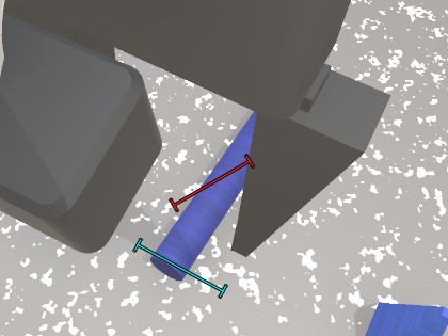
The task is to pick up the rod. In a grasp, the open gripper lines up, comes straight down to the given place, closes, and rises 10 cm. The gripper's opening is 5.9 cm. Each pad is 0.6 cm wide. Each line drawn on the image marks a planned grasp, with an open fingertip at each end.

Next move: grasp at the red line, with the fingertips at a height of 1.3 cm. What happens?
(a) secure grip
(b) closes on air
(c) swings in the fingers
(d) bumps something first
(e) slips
d
